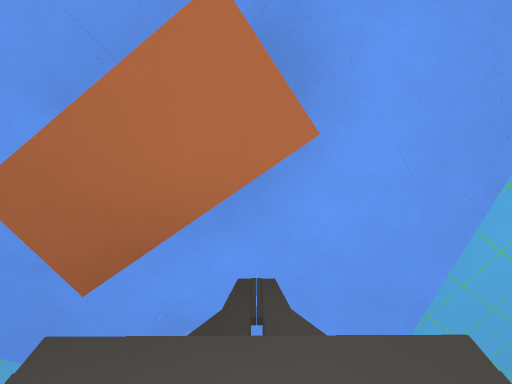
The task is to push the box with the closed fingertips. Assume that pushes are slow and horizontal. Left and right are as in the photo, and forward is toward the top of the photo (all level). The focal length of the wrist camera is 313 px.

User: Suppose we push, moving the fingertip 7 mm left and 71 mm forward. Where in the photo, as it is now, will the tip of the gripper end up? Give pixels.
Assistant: (235, 91)

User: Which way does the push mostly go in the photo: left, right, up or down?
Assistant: up

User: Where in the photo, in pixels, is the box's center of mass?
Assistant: (168, 143)

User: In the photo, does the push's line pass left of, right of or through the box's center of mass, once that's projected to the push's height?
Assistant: Right of it

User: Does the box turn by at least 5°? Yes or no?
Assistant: Yes

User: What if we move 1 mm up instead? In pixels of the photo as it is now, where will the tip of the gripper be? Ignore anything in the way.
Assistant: (256, 283)

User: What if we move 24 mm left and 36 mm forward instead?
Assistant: (188, 196)

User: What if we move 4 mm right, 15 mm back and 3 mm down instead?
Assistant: (266, 307)

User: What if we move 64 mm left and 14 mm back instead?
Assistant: (99, 312)
